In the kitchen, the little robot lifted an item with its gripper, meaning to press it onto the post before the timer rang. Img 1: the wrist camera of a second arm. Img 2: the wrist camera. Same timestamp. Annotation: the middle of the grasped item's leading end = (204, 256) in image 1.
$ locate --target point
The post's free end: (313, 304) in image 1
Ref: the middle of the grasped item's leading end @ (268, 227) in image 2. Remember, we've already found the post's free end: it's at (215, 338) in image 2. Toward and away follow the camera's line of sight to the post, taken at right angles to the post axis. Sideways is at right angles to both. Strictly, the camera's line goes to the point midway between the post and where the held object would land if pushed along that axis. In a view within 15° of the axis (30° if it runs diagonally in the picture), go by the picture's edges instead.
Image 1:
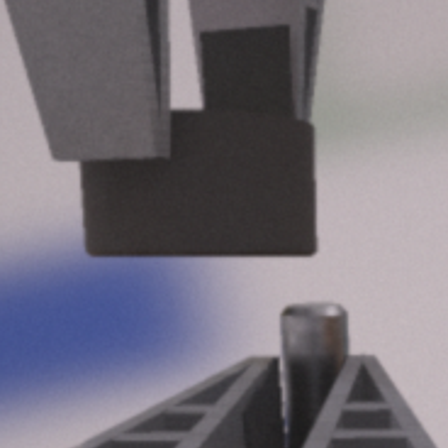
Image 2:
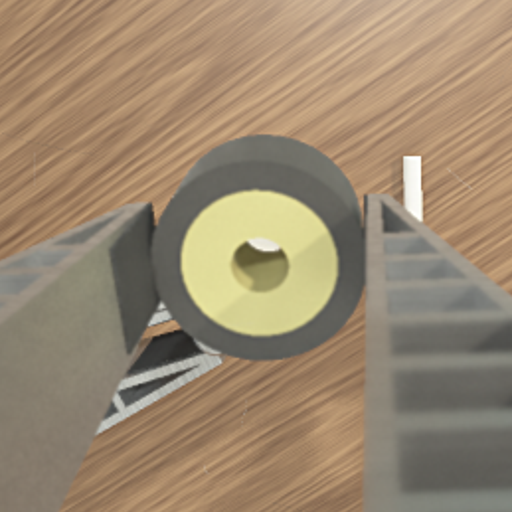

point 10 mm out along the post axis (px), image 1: (310, 232)
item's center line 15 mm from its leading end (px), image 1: (200, 159)
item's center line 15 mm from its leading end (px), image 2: (262, 254)
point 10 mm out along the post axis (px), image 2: (206, 361)
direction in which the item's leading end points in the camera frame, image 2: [-0.05, -0.39, 0.92]
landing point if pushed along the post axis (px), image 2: (271, 217)
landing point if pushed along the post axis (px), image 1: (207, 294)
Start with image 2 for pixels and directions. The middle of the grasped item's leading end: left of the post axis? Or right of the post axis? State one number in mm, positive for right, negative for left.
2
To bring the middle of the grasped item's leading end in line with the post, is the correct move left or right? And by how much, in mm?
2 mm left
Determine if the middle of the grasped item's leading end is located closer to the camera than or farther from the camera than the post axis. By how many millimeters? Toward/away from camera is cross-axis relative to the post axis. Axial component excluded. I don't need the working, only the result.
30 mm closer
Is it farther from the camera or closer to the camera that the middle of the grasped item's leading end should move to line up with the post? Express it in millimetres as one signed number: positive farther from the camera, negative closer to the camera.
30
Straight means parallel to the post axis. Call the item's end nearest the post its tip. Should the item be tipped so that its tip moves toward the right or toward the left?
Its tip should move toward the right.
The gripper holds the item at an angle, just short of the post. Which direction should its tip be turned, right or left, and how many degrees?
Right, 2 degrees
